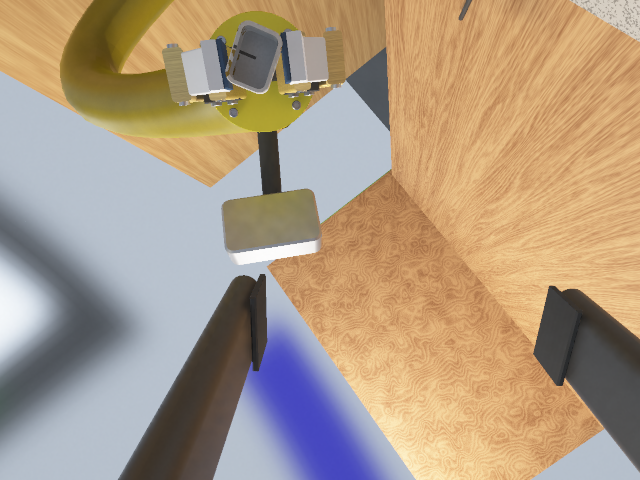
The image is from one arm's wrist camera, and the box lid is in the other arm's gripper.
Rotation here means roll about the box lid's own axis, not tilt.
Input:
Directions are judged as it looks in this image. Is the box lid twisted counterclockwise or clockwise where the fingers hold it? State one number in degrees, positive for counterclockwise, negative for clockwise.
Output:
-27

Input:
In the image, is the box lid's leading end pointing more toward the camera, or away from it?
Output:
toward

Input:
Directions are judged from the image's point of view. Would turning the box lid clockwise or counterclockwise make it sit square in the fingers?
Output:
counterclockwise
